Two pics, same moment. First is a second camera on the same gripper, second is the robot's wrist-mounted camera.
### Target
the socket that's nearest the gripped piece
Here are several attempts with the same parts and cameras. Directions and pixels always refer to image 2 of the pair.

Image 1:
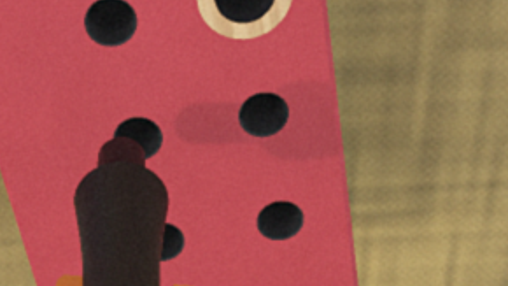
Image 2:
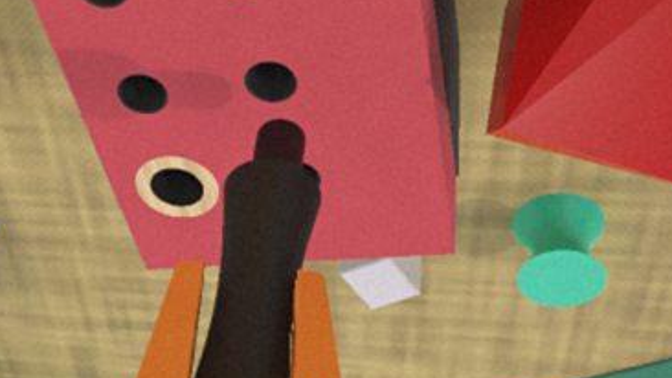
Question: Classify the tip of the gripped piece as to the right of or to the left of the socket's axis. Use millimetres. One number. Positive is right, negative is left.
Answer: +4
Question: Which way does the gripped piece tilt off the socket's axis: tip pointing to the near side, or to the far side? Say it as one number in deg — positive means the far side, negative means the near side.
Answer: +2.3
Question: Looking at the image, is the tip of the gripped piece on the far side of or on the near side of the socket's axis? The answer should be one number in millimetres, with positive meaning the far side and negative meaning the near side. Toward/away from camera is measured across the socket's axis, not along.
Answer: +2
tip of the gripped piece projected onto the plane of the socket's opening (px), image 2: (288,94)
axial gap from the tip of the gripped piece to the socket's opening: 11 mm

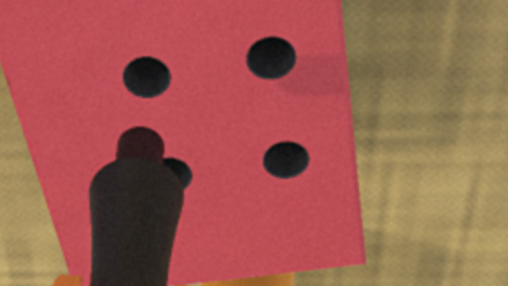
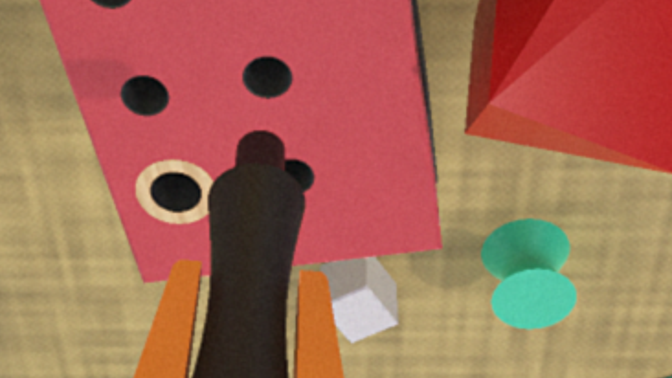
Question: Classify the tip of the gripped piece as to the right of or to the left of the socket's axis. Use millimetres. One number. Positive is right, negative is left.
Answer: 0
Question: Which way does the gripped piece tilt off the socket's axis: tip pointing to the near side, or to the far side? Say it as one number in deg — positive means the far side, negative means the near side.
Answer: 0.0
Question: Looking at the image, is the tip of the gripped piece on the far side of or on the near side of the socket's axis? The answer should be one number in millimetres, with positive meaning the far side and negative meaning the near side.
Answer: 0
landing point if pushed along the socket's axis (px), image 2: (267,77)
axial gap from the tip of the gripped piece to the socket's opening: 23 mm
